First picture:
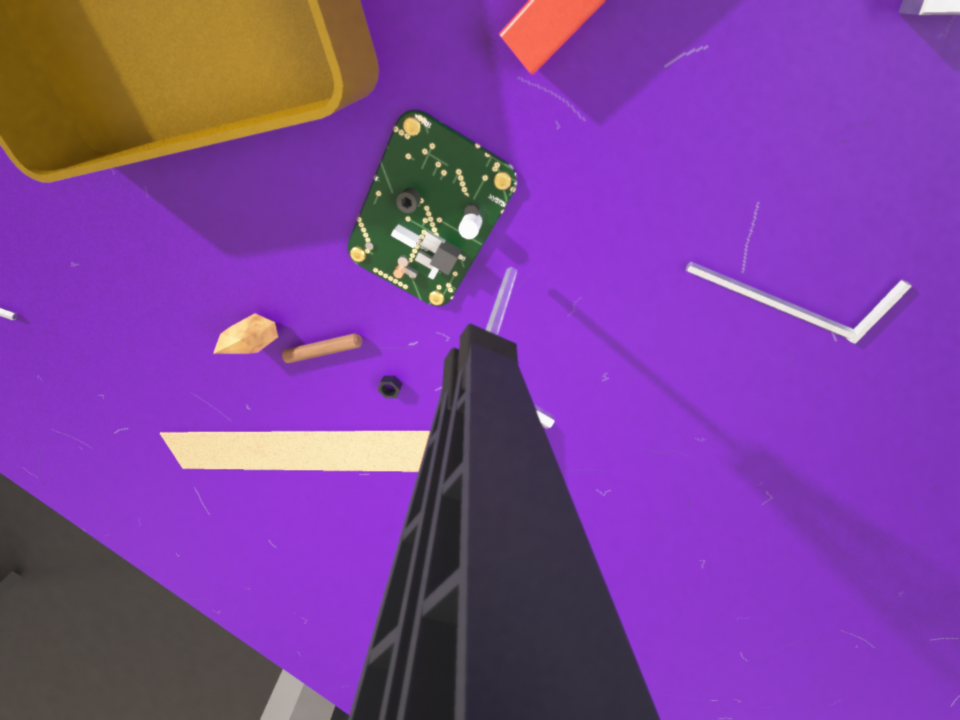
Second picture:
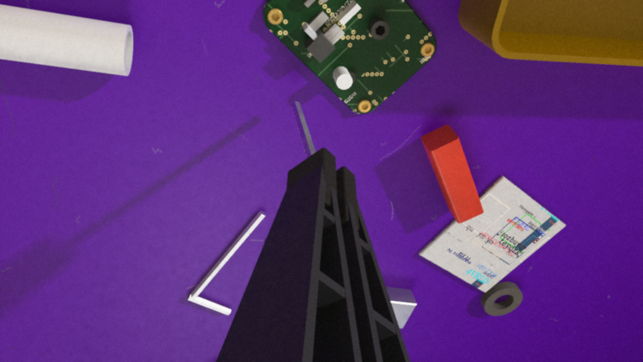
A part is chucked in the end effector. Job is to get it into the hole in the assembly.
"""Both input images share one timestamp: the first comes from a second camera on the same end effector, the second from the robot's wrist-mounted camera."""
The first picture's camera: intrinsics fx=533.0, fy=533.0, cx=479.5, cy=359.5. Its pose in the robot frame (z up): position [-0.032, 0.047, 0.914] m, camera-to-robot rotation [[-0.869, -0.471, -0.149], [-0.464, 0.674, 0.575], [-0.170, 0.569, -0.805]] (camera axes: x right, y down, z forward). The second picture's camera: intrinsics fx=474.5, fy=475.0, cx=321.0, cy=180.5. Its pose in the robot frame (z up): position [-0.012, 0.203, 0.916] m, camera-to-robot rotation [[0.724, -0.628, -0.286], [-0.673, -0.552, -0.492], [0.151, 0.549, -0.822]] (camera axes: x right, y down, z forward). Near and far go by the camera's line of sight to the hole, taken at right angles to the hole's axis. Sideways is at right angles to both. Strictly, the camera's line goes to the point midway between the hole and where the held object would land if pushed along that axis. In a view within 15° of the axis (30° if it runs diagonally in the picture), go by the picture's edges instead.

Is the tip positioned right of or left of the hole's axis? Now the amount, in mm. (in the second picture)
Left, 43 mm
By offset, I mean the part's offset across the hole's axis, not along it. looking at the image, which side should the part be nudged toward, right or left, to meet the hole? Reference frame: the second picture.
right
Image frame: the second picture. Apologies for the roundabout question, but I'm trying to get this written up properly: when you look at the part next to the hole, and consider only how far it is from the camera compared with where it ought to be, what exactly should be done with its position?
Move it closer to the camera
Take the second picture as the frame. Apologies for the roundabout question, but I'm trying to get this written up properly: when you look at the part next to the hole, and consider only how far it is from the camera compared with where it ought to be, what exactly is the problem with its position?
It's too far from the camera
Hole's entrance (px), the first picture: (406, 202)
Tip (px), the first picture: (511, 271)
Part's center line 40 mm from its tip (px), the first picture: (493, 326)
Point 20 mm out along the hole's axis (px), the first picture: (389, 223)
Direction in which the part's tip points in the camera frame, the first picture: [0.19, -0.56, 0.81]
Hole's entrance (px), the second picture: (380, 30)
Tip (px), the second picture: (295, 105)
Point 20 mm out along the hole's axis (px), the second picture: (394, 46)
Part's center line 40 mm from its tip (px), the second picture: (310, 152)
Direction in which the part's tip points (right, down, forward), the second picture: [-0.17, -0.54, 0.83]
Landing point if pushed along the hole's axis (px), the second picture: (295, 104)
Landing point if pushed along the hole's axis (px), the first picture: (512, 270)
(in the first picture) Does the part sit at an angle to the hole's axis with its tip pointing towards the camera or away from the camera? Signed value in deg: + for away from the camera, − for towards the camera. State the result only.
0
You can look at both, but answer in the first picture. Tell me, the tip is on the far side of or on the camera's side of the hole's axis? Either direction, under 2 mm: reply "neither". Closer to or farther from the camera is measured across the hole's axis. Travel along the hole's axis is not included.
Far side
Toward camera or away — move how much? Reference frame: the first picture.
3 mm toward the camera.
